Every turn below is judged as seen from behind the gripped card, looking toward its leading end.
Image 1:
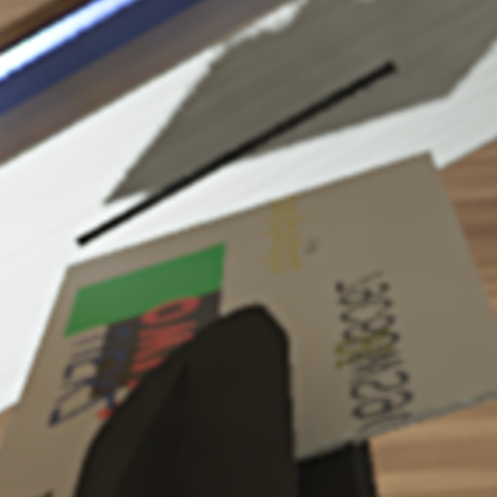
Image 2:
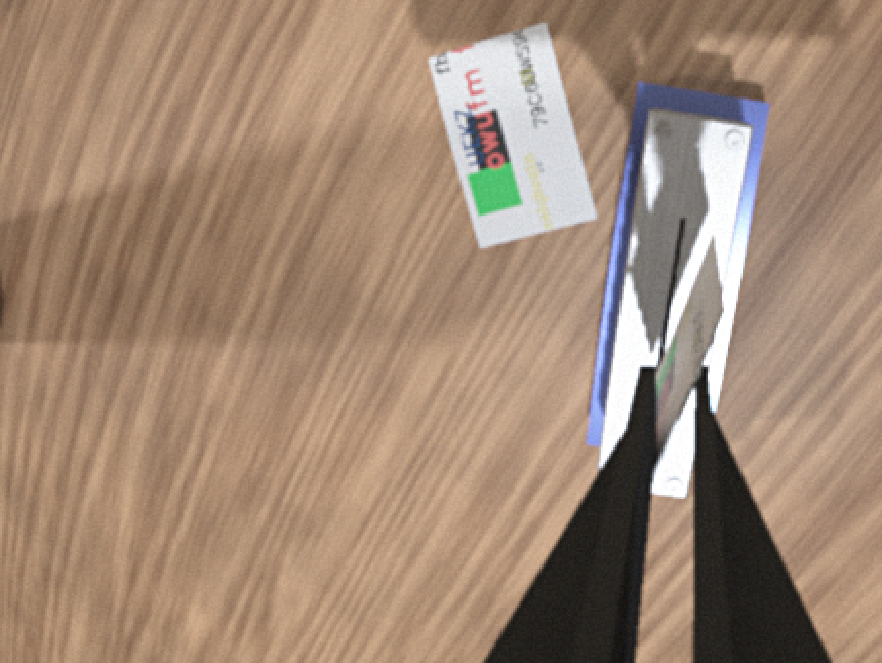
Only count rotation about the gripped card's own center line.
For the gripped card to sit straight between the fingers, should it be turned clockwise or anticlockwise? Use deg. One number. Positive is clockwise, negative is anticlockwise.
-21

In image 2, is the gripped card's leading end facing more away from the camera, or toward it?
Away
